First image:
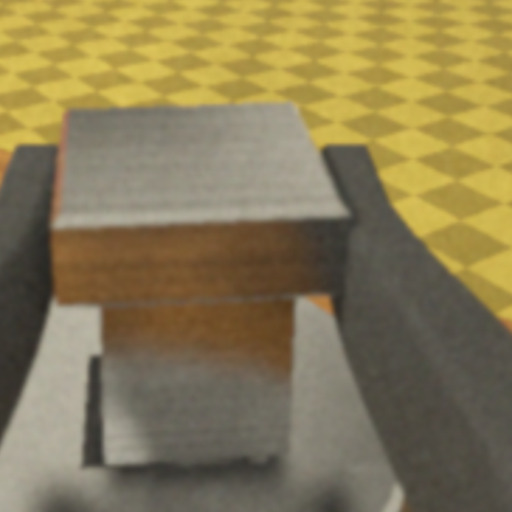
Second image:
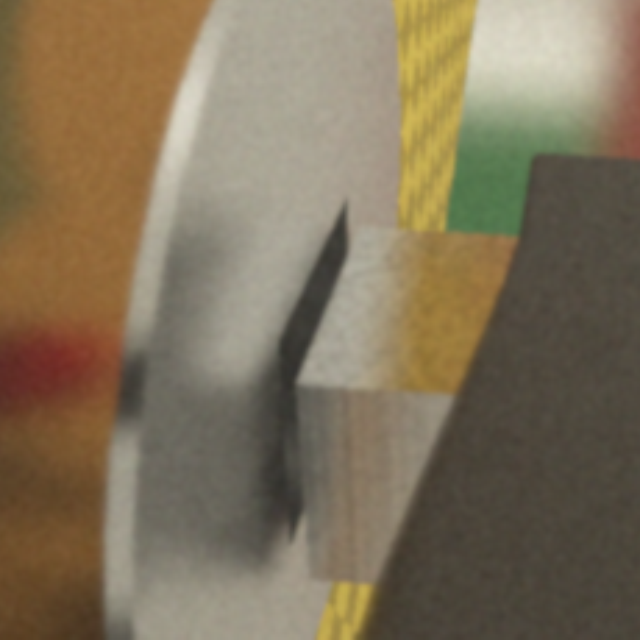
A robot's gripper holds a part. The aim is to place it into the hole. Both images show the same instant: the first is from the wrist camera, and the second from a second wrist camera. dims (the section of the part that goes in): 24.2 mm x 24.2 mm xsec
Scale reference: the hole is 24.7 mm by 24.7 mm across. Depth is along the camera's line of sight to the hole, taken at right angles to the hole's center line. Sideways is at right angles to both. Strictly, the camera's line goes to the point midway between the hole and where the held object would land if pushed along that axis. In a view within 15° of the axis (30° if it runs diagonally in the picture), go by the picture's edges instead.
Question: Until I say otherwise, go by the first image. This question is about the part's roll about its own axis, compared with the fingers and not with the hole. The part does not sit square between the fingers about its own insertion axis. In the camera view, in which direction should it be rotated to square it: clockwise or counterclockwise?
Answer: Clockwise
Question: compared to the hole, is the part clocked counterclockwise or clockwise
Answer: counterclockwise
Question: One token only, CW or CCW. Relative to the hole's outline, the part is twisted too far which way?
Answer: CCW
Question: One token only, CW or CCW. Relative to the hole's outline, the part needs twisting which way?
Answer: CW
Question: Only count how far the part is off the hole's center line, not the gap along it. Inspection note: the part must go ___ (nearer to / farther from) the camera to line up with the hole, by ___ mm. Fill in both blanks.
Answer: Farther from, 1.4 mm
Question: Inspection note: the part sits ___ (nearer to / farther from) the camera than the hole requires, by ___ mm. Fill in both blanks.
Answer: Nearer to, 1.4 mm
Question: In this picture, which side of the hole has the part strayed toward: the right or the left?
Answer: It has strayed toward the right.
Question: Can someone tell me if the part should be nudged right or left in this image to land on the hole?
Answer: It should be nudged left.
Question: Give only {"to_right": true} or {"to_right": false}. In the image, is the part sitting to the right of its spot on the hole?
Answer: {"to_right": true}
